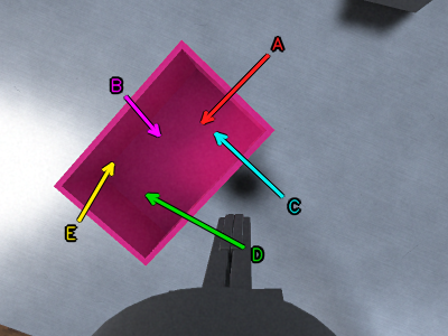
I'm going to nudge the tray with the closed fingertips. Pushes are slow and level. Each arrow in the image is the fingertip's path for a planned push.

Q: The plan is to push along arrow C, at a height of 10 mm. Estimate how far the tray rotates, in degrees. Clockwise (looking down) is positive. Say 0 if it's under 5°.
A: -24
